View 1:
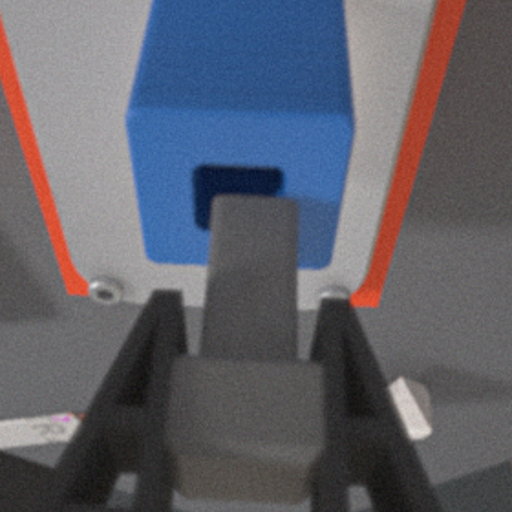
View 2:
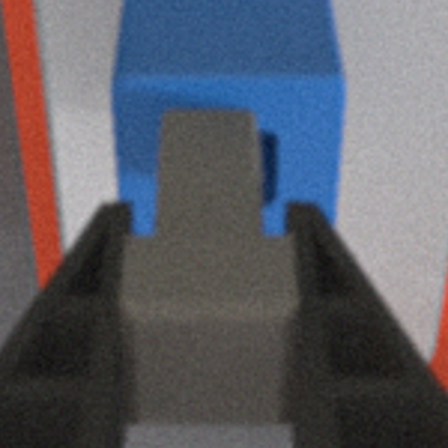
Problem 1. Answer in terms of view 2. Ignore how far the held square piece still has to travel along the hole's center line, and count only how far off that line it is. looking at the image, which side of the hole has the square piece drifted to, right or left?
left
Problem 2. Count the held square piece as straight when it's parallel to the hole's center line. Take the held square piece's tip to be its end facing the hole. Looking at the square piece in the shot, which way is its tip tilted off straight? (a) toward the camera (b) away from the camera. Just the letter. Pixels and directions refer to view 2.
b
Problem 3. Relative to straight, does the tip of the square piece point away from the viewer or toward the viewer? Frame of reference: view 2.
away
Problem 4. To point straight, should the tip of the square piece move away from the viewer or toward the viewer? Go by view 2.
toward
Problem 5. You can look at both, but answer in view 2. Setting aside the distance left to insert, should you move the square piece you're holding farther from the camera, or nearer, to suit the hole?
Farther
